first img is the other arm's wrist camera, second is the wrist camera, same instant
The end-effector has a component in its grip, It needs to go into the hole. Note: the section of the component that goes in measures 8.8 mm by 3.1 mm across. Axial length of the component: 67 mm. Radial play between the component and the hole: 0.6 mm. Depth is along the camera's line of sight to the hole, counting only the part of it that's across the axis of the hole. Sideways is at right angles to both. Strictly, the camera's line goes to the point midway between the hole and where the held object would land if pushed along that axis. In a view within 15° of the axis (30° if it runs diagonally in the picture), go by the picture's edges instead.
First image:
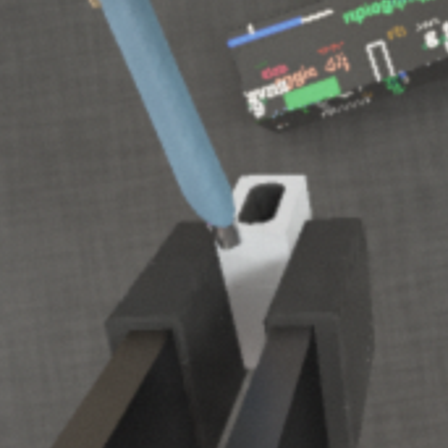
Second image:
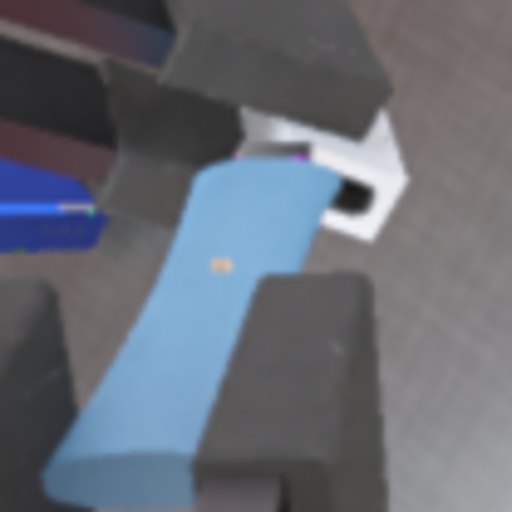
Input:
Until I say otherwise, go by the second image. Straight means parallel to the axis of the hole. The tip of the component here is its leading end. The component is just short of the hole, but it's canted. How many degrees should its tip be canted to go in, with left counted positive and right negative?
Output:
+11.8°
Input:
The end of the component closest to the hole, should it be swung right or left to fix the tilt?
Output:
It should be swung left.
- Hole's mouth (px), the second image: (332, 190)
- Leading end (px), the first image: (222, 226)
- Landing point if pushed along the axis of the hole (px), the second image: (277, 146)
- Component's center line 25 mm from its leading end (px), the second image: (242, 244)
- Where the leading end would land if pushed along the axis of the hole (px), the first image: (224, 237)
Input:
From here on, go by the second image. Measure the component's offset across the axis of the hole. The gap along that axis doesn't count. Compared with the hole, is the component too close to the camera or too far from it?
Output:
Too close
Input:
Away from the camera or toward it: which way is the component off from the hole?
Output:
toward
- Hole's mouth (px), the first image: (262, 202)
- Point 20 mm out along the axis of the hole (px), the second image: (355, 286)
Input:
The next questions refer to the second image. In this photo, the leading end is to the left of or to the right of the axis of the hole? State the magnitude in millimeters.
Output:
Left, 5.0 mm
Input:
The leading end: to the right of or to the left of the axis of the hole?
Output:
Left
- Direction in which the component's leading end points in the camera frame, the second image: [-0.04, -0.42, 0.90]
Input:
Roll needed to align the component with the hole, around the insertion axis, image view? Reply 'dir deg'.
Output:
cw 30.7
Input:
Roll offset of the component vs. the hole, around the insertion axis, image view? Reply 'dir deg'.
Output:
ccw 30.7
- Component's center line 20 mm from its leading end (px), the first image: (171, 110)
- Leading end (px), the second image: (279, 153)
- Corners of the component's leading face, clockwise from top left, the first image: (200, 211), (222, 202), (245, 242), (223, 253)
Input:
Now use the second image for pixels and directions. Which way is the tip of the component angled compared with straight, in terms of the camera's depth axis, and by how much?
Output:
Away from the camera, 11.2°
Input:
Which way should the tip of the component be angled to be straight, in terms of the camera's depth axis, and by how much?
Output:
Toward the camera, 11.2°
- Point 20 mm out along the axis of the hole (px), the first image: (236, 68)
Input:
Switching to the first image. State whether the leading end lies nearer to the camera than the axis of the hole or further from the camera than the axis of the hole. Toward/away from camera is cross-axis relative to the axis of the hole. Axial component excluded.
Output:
Nearer
